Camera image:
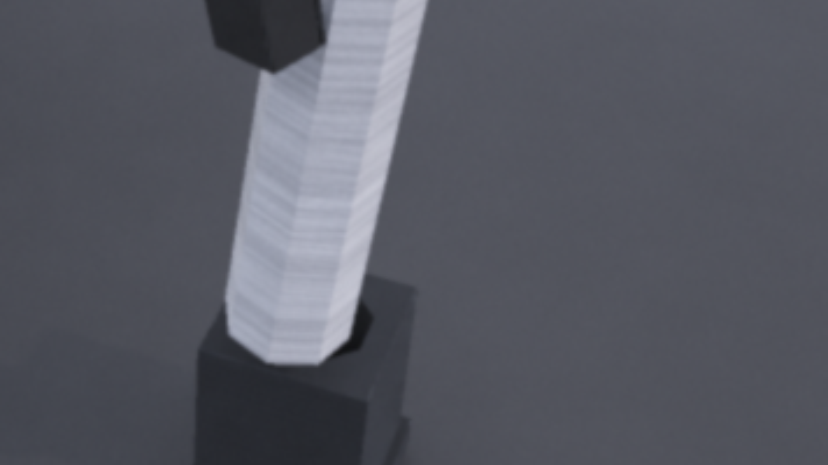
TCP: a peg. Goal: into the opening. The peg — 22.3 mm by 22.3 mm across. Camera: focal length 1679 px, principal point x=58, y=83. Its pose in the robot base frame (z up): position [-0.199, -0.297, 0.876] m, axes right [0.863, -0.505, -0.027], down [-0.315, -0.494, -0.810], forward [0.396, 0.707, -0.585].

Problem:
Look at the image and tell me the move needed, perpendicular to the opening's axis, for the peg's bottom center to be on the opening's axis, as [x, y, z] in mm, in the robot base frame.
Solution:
[9.3, 4.1, 0.0]
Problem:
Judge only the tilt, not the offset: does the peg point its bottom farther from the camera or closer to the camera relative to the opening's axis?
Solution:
farther
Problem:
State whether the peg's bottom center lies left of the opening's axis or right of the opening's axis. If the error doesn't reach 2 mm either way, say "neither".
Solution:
left
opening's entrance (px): x=309, y=316
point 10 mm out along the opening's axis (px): x=313, y=278
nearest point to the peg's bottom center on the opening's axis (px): x=312, y=290
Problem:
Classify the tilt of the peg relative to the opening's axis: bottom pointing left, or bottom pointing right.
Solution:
left
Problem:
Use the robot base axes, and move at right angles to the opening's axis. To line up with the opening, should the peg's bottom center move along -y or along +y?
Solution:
+y
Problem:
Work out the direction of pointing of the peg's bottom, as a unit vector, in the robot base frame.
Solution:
[-0.01, 0.11, -0.99]
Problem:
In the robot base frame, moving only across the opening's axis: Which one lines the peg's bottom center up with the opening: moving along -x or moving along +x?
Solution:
+x
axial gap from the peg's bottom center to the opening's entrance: 7.0 mm
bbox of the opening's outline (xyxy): [248, 275, 372, 360]
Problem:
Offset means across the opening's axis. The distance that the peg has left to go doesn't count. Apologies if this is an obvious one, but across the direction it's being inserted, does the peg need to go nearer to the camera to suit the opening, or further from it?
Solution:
further
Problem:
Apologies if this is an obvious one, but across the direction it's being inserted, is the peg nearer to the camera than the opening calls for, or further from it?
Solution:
nearer
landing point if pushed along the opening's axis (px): x=283, y=347
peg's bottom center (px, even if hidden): x=285, y=320
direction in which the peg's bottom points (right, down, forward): [-0.04, 0.76, 0.65]
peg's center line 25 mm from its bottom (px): x=303, y=228
